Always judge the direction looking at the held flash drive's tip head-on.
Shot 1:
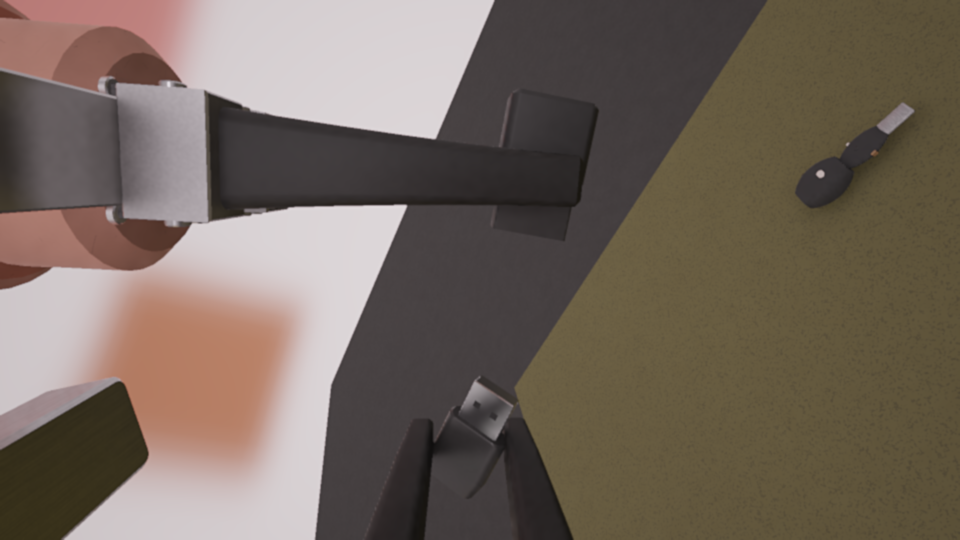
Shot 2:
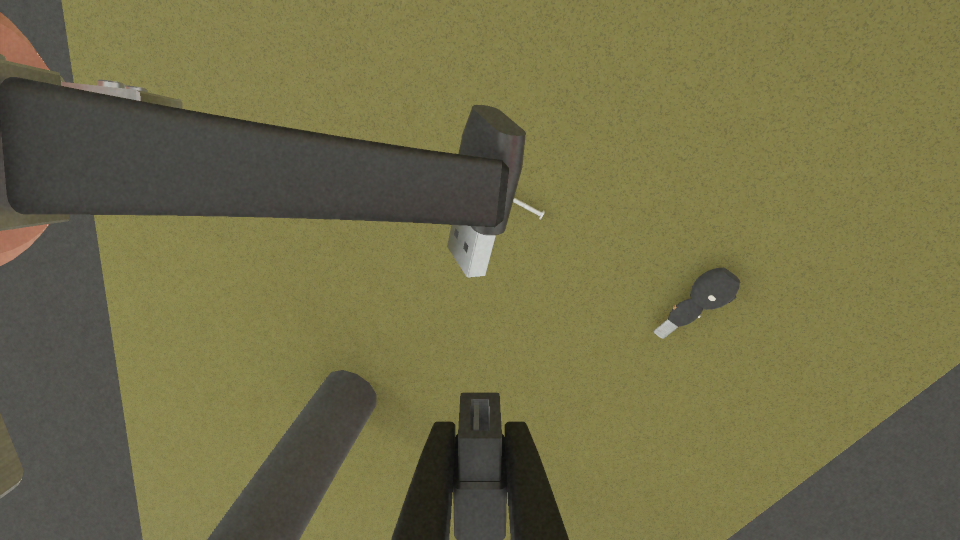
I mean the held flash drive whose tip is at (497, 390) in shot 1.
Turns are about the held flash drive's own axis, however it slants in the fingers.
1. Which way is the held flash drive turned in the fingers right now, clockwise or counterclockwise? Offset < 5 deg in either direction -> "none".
clockwise
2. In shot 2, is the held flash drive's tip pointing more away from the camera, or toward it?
away
